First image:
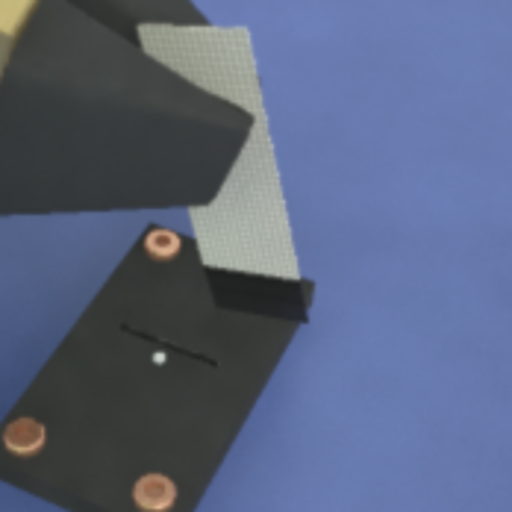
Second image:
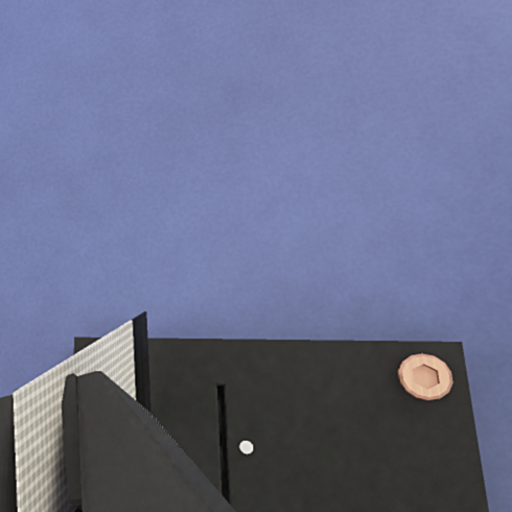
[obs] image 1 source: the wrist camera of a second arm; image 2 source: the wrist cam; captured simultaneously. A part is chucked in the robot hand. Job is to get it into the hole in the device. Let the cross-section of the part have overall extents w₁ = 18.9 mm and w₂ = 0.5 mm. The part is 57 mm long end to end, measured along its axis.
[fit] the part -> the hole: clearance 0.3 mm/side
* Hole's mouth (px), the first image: [169, 344]
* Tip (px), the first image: [261, 314]
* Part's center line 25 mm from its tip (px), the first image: [233, 201]
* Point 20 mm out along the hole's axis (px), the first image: [171, 267]
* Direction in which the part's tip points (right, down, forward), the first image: [0.24, 0.73, 0.64]
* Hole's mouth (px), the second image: [223, 445]
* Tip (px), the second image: [147, 364]
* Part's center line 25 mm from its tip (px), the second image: [108, 402]
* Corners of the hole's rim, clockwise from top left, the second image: [216, 384], [223, 385], [229, 509], [222, 508]
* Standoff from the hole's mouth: 3 mm
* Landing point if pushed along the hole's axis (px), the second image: [151, 366]
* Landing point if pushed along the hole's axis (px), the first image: [259, 325]

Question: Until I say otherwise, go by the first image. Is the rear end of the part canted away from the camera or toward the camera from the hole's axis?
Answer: Away

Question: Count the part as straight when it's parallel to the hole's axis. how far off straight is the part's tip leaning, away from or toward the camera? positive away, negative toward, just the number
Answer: -7.7°

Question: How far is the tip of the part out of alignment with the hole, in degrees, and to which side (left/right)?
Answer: 15.4 degrees, right

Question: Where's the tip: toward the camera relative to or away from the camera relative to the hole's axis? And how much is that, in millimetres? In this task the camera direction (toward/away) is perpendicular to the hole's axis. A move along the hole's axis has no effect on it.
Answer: Away, 6 mm

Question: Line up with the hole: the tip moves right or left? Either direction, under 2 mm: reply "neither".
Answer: Left

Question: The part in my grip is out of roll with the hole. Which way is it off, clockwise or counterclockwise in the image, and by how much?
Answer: Clockwise, by 2.2°.

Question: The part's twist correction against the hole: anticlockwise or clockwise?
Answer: The twist correction is anticlockwise.

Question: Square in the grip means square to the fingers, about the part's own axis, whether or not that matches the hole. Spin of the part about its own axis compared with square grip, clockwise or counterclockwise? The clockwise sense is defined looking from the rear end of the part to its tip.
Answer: Clockwise
